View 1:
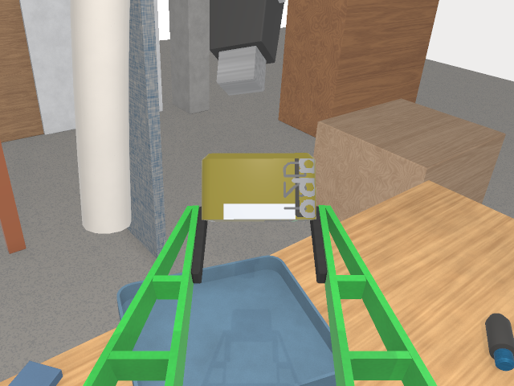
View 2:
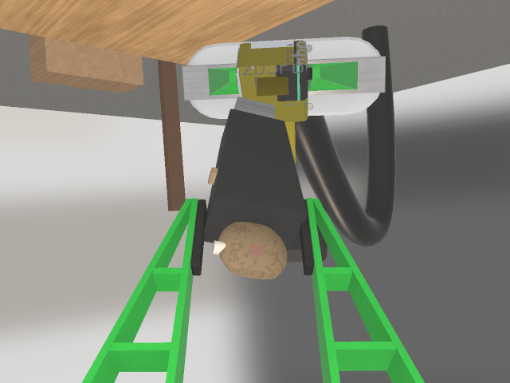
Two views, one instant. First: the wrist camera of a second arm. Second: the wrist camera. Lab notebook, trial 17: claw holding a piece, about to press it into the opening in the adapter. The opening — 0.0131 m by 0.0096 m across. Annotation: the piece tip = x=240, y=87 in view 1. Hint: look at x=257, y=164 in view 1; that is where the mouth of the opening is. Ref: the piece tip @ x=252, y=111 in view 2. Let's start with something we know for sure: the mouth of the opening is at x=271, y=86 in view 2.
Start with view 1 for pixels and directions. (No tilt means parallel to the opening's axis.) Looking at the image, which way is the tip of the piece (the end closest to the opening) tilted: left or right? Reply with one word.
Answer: left

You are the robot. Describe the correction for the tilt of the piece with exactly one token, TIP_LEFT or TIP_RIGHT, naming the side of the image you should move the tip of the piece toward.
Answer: TIP_RIGHT

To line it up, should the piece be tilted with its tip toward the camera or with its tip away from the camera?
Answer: Tilt it 9° with its tip away from the camera.

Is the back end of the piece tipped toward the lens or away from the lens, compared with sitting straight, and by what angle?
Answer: Away from the lens, 9°

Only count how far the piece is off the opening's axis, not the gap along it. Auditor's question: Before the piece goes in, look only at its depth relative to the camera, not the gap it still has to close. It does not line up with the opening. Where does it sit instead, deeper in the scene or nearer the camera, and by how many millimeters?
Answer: Deeper in the scene, 12.9 mm

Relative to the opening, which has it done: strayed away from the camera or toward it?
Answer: away

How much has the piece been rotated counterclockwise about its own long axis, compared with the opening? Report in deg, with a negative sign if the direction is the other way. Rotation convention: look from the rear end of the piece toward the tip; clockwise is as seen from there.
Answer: -21

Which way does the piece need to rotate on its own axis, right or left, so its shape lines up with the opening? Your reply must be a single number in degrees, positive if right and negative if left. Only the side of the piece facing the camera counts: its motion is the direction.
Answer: +21

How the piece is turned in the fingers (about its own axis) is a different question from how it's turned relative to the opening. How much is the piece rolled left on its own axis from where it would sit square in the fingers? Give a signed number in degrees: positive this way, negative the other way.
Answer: +16

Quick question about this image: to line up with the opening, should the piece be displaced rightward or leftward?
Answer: It should be displaced rightward.

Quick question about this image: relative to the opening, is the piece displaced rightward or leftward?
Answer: It's displaced leftward.
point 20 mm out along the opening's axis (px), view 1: x=257, y=95
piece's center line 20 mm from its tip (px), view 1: x=244, y=31
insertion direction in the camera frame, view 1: [0.00, 1.00, -0.08]
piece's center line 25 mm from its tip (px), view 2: x=252, y=159
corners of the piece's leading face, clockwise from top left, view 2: x=238, y=96, x=273, y=104, x=265, y=125, x=231, y=117
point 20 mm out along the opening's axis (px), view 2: x=270, y=123
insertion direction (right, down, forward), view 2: [0.04, -0.81, 0.58]
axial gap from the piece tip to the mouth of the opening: 26.5 mm
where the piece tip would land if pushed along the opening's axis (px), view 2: x=255, y=60
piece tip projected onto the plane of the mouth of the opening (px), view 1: x=240, y=170

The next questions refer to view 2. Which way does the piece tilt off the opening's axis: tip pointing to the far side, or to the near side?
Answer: far side

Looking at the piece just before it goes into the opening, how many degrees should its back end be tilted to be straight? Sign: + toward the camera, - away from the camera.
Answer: -10°

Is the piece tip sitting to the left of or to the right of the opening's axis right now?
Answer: left
